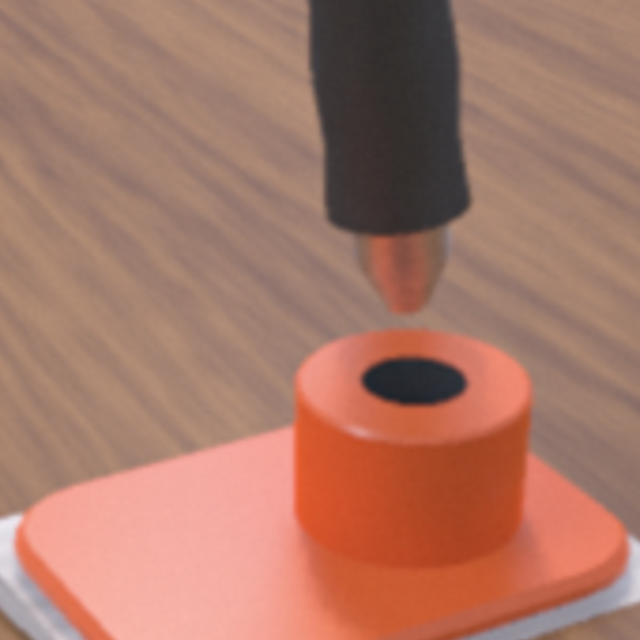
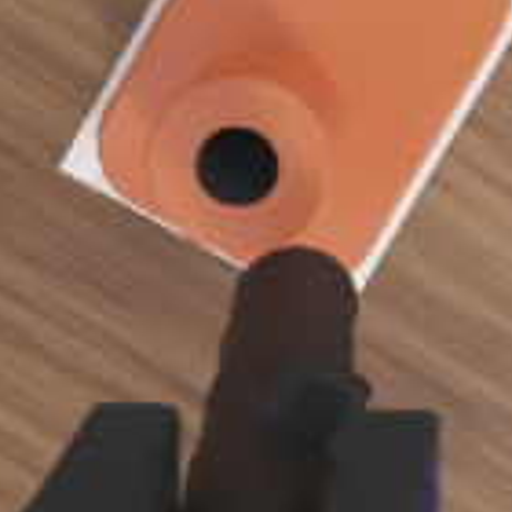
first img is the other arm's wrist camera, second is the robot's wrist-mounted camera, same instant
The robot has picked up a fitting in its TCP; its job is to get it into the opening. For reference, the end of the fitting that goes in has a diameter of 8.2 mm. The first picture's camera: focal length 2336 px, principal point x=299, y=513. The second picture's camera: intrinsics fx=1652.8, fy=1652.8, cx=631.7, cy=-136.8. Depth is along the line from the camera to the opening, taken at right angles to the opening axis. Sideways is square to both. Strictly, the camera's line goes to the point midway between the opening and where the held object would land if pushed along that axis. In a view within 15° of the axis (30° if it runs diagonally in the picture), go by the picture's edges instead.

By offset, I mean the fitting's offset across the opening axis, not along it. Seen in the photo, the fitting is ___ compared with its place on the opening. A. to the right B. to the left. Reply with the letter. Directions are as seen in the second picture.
A
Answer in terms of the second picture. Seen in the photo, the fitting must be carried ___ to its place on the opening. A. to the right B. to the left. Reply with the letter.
B
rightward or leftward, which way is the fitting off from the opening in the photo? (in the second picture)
rightward
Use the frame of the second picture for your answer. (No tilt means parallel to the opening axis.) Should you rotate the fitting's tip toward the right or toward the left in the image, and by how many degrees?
Toward the right, 5°
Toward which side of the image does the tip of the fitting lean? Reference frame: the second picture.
Left
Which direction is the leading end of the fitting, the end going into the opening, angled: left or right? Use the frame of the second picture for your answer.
left
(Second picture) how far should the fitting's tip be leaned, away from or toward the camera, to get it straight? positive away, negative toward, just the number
-5°
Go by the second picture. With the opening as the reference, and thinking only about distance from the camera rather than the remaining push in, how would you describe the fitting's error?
Further from the camera than the target
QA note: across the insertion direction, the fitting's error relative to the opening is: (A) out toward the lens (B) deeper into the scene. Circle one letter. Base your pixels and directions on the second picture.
B
